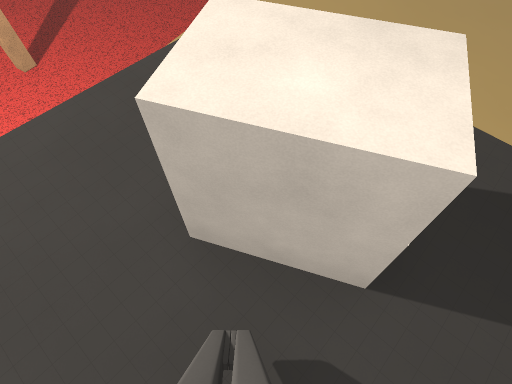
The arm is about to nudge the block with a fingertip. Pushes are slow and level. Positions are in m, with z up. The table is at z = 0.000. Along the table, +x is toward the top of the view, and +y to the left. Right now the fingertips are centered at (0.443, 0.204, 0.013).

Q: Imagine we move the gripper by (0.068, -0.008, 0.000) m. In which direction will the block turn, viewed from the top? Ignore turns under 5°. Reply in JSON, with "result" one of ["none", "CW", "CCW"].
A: {"result": "CW"}
